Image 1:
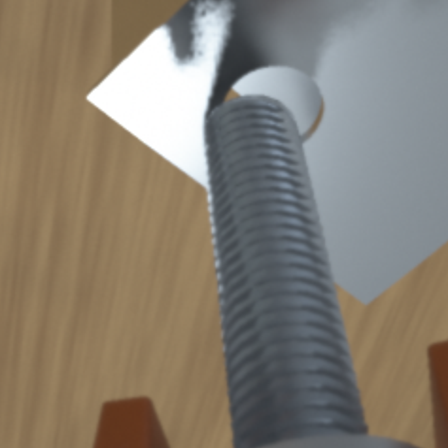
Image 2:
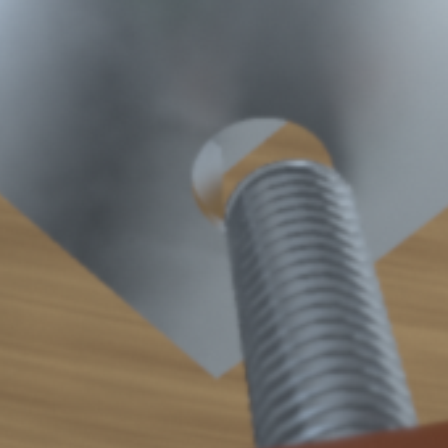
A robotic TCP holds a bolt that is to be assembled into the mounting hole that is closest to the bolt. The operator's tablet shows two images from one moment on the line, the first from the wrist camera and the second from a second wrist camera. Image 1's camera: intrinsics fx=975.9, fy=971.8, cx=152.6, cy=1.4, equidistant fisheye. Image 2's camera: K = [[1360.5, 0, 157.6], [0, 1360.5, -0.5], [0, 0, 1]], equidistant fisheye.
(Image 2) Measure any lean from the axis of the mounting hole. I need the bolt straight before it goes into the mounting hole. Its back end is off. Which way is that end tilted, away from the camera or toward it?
Away from the camera.
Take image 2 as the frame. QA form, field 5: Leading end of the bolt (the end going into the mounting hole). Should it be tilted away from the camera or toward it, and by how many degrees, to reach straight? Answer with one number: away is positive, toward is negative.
2°
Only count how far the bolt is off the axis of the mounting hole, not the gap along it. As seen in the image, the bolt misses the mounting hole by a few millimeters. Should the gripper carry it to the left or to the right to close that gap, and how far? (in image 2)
To the left, 3 mm
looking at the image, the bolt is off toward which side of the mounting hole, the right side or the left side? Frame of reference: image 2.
the right side
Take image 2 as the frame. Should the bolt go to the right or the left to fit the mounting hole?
It should go to the left.
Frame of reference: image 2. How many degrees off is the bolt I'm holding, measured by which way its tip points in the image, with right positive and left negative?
-3°
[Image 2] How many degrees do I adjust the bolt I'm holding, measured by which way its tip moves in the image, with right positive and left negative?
3°
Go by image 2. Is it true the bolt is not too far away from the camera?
No
